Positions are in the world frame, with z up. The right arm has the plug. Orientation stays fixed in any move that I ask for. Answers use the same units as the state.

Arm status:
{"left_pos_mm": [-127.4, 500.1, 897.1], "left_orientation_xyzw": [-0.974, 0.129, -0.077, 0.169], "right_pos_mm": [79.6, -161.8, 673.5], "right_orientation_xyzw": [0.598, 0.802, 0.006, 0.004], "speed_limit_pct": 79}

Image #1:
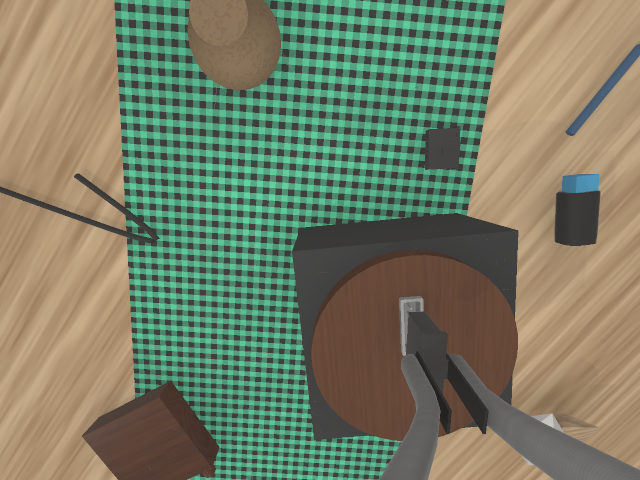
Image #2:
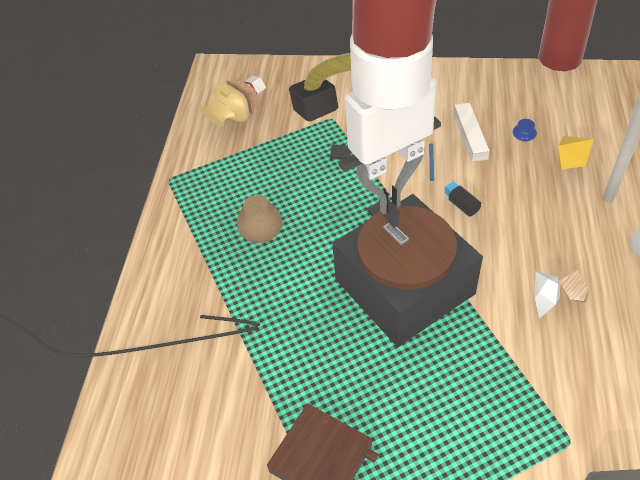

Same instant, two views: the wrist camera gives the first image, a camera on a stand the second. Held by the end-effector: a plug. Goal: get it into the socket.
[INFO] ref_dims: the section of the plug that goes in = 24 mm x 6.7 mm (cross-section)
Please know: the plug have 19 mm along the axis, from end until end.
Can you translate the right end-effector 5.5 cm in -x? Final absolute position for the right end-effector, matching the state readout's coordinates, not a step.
[24.6, -161.8, 673.5]
